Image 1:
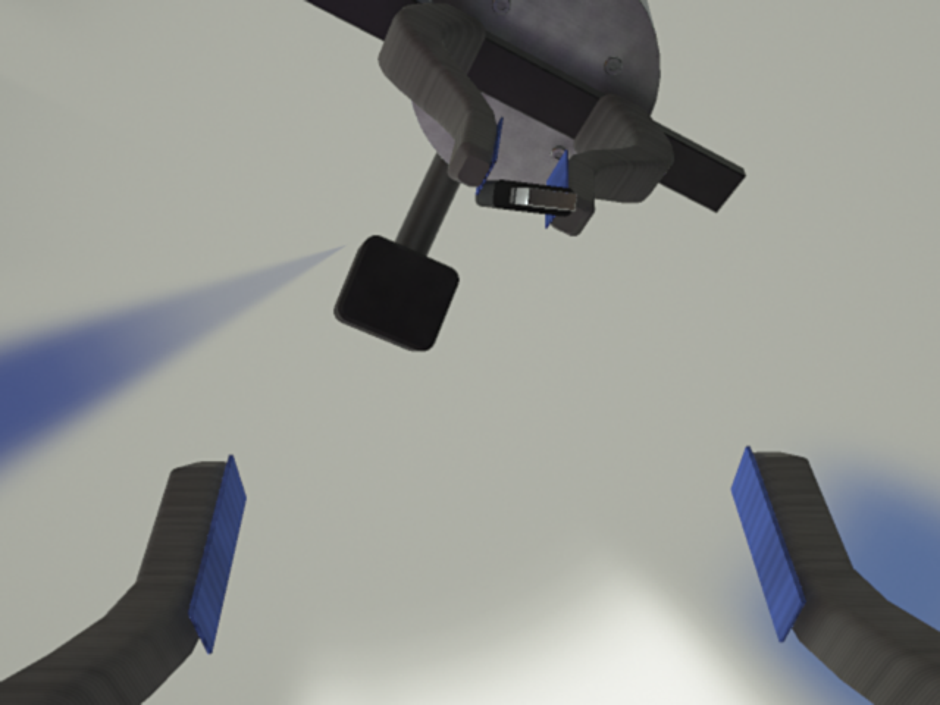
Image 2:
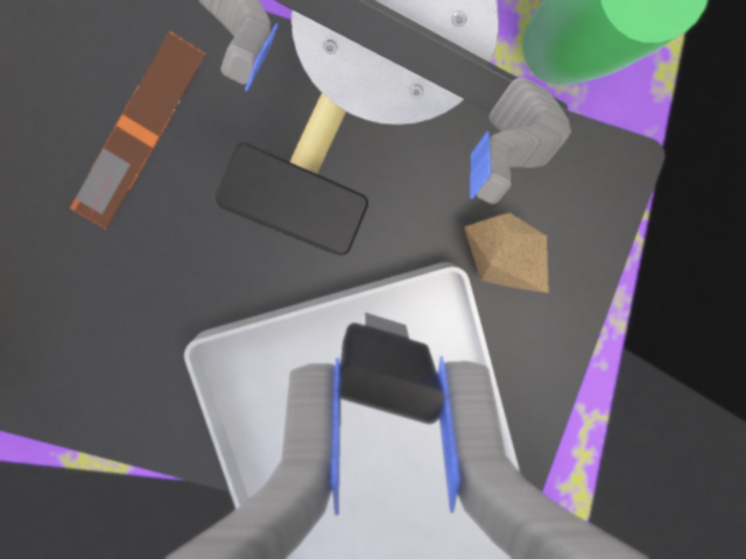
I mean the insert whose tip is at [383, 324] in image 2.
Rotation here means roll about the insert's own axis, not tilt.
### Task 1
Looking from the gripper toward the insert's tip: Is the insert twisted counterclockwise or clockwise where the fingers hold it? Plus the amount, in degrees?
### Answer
18° clockwise
